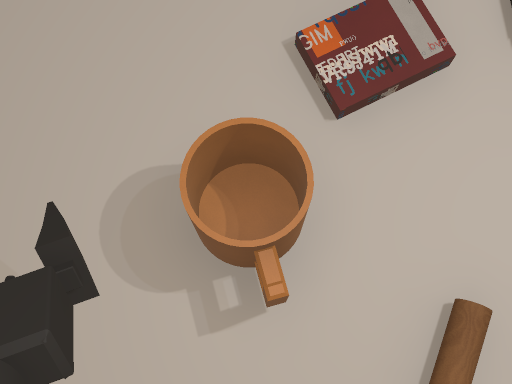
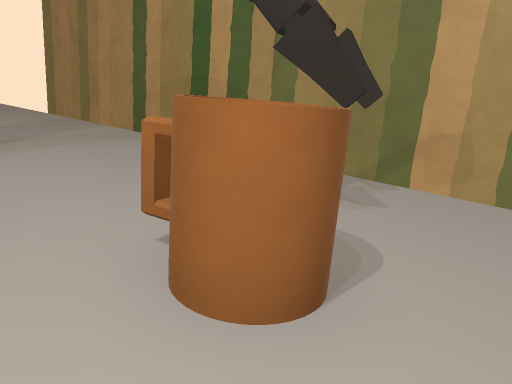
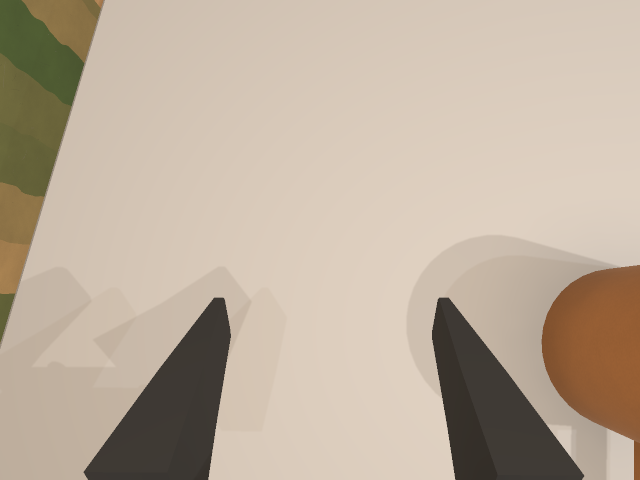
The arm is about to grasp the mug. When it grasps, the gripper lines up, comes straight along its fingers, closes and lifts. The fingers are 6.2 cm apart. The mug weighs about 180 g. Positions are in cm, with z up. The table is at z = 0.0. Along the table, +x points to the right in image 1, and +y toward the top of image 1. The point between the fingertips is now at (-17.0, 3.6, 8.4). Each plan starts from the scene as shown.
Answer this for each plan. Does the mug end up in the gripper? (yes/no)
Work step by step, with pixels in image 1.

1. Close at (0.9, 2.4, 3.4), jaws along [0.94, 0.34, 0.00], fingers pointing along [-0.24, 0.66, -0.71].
Open fingertips: (281, 288) and (379, 252)
Their height above the table: 3.4 cm
Way in: a finger hits the mug at (287, 297).
Answer: no

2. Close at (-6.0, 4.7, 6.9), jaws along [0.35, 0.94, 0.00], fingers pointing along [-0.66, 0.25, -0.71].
Open fingertips: (188, 272) and (230, 168)
Their height above the table: 6.9 cm
Way in: clear.
The fingers overlap it by 2.2 cm from their tips.
Width at the pads: 0.8 cm
Once gripped, the pads press on it about 15° from head-on.
Weight: about 180 g
Center of mass: (250, 210)
The pads can hold that.
Answer: yes

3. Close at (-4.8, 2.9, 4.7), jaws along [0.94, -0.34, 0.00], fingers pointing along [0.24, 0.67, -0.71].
Open fingertips: (182, 240) and (284, 276)
Their height above the table: 4.7 cm
Way in: a finger hits the mug at (276, 298).
Answer: no
